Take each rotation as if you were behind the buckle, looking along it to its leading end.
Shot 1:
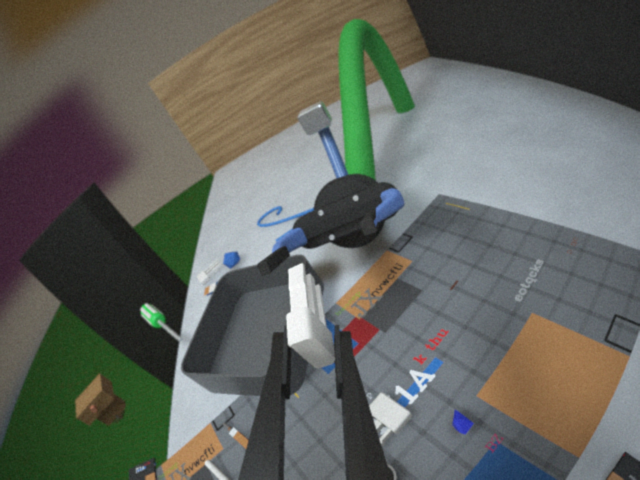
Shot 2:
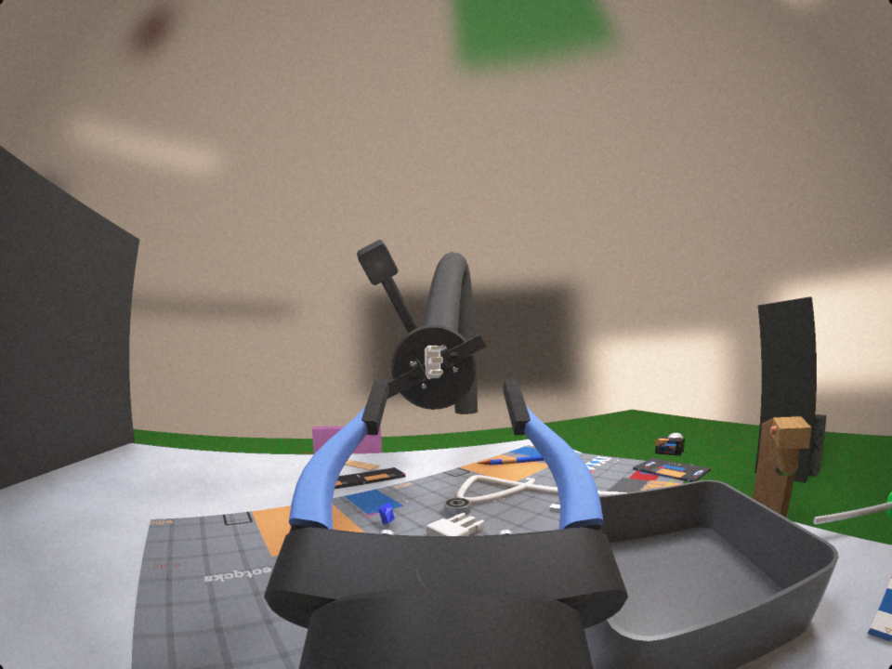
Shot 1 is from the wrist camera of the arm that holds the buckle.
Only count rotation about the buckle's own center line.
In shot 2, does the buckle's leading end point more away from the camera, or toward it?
toward

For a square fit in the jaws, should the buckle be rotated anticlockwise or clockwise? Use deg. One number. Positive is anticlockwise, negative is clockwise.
-26

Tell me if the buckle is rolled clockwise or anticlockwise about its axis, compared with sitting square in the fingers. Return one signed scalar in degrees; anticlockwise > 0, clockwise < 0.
+26
